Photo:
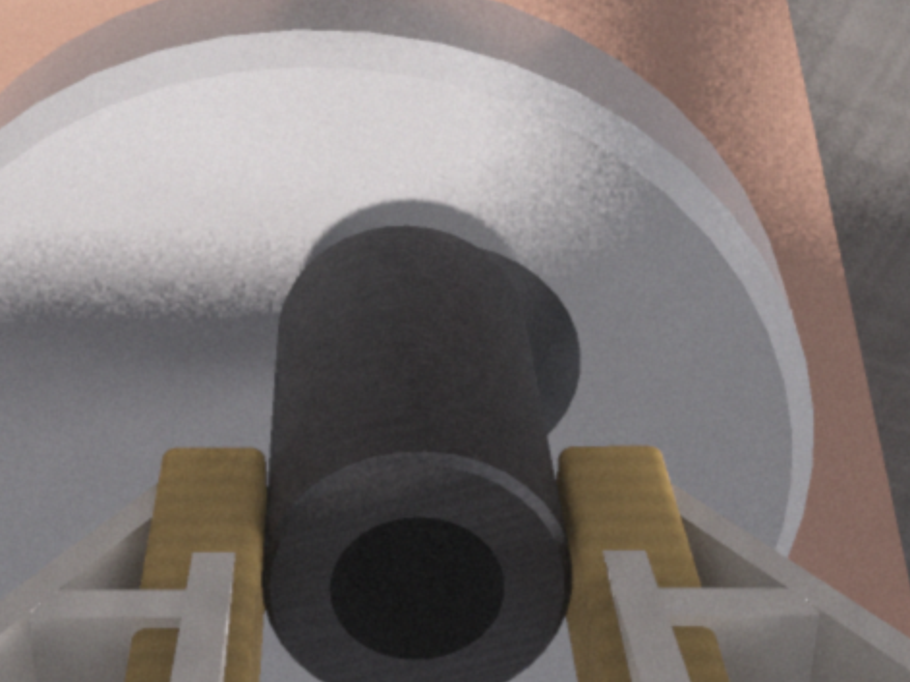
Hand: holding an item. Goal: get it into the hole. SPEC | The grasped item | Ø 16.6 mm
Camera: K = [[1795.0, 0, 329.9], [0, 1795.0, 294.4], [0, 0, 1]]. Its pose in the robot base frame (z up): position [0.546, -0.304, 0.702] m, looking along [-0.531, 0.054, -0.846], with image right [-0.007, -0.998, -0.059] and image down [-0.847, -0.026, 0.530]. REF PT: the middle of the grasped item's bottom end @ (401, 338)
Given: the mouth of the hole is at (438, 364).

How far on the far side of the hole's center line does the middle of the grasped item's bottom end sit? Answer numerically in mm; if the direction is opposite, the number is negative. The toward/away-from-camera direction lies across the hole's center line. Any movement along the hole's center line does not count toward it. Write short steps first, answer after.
Tip at (401, 338), hole at (438, 364)
Gap along the axis ≈ 7.5 mm
Pushed straight in, it lands at (404, 279)
Its miss has a component of 83.5 px to the near side
Scale that way ≈ 11.78 px/mm
Offset = 83.5 / 11.78 = 7.1 mm
Final answer: -7.1
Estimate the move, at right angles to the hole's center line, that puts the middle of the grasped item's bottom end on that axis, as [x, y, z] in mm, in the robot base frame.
[-7.1, -2.6, 0.0]
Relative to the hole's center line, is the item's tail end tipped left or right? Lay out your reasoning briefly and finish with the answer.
Tip at (401, 338)
20 mm back along its center line: (411, 505)
If it were straight, that would be at (392, 530)
The difference has a component of 18.7 px right
At about 17.54 px/mm, that's 18.7 / 17.54 = 1.1 mm
Its tail end leans asin(1.1 / 20) = 3° that way, so its tip points left
Final answer: right
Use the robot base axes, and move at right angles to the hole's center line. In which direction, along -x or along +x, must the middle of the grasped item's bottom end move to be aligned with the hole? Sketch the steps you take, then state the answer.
Move right ≈ 2.6 mm, along [-0.01, -1.00, 0.00]
Move to the far side ≈ 7.1 mm, along [-1.00, 0.01, 0.00]
x: 2.6 × -0.01 + 7.1 × -1.0 = -7.1 mm
Final answer: -x
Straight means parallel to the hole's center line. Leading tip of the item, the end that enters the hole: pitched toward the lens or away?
Away
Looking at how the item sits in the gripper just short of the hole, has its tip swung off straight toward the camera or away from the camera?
Its tip has swung 5° away from the camera.
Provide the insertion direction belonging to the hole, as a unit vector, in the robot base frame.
[0.00, 0.00, -1.00]
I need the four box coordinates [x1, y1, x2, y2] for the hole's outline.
[298, 243, 580, 475]
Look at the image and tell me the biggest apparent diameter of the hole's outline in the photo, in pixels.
282
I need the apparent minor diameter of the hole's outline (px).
232
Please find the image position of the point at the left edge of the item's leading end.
(277, 337)
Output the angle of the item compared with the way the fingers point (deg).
0
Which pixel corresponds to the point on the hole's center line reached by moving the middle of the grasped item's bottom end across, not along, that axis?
(437, 425)
